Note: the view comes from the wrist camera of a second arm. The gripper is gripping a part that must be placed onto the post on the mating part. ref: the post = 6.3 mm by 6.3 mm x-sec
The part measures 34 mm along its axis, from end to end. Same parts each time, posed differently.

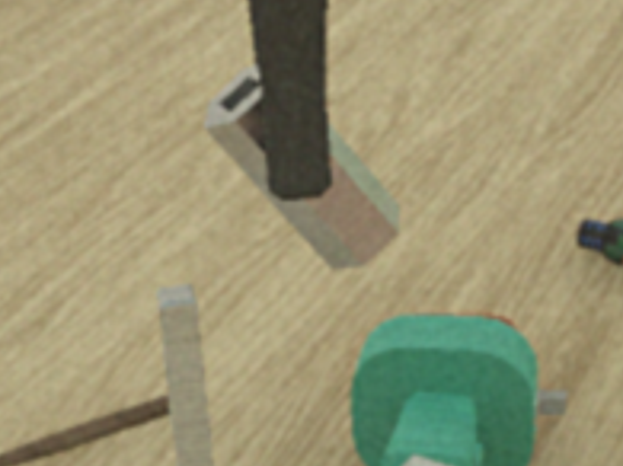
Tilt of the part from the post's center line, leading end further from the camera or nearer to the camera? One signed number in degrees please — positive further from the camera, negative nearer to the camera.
+5

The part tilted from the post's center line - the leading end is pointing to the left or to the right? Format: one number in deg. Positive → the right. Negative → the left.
+34

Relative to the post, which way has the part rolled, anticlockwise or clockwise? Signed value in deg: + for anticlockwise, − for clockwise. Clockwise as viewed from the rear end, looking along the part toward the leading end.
+13

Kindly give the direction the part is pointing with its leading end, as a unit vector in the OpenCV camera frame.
[0.62, 0.64, 0.44]

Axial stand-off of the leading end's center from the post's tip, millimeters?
6.0 mm

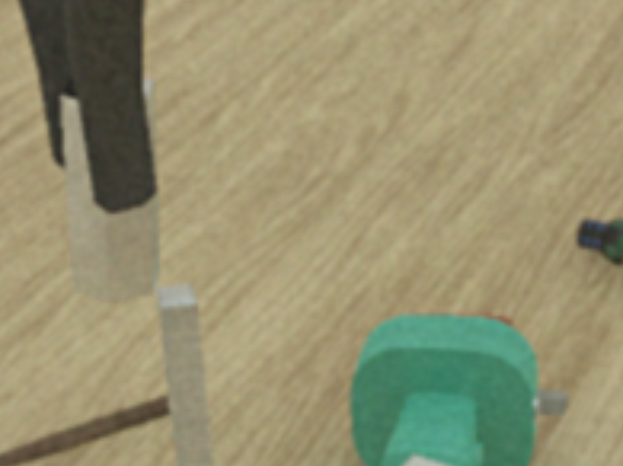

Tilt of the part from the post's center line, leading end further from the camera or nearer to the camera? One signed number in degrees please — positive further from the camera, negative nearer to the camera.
0

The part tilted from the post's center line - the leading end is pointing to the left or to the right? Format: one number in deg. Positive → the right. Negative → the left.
-4

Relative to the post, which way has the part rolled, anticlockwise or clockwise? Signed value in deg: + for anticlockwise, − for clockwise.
+17

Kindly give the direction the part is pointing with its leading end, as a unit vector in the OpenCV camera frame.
[0.01, 0.88, 0.48]

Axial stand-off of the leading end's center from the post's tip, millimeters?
3.2 mm

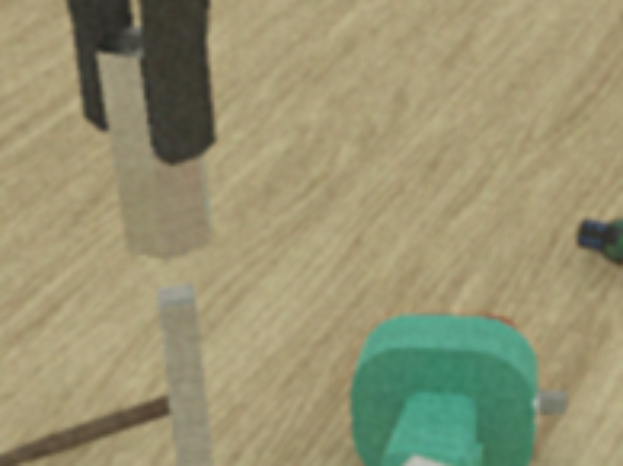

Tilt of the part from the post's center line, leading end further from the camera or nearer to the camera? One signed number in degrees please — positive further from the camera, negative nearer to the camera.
0

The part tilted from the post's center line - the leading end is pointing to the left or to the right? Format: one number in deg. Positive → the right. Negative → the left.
+1

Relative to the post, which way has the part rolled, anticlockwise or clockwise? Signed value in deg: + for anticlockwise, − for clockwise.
+19

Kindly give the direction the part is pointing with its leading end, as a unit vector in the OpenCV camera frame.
[0.11, 0.87, 0.49]

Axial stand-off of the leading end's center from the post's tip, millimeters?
10.8 mm

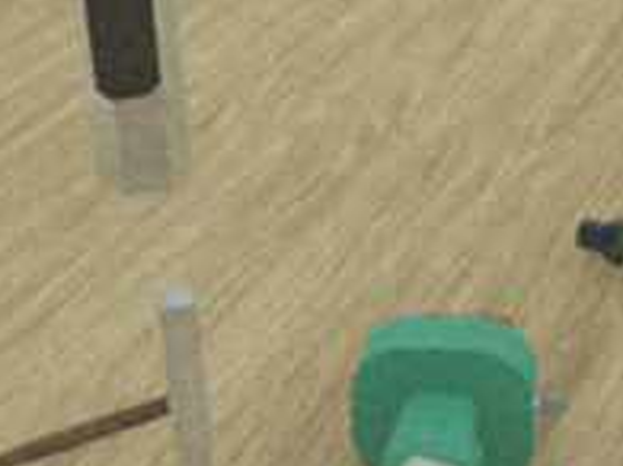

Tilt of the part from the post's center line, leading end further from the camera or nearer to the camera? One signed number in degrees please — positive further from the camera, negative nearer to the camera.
0

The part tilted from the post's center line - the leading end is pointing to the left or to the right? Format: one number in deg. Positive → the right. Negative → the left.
0

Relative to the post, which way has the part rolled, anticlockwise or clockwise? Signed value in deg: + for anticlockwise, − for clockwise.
0

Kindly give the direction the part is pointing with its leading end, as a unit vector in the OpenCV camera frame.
[0.08, 0.87, 0.49]

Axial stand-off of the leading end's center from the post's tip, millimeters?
21.4 mm

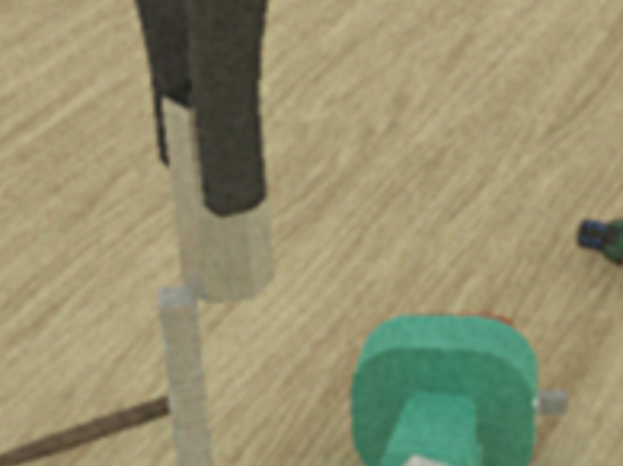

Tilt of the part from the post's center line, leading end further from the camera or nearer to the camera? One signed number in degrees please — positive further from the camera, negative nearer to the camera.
0

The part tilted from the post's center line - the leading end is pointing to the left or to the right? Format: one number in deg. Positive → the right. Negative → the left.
0

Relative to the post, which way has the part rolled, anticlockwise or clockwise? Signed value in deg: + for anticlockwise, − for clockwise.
-5

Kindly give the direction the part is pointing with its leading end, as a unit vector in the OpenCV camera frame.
[0.08, 0.87, 0.49]

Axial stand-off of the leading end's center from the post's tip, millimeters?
0.2 mm

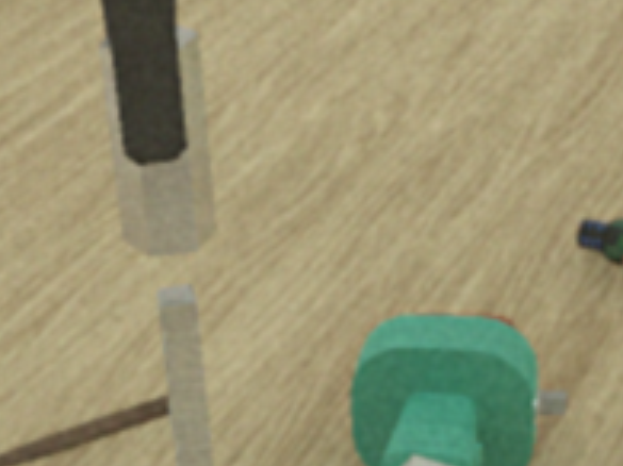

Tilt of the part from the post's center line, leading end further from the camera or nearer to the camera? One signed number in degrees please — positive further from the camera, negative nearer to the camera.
0

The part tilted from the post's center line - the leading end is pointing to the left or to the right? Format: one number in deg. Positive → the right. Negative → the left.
0

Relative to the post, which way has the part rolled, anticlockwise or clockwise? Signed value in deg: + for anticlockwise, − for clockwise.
0

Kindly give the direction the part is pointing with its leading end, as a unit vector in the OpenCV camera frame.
[0.08, 0.87, 0.49]

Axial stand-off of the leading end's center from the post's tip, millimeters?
10.5 mm
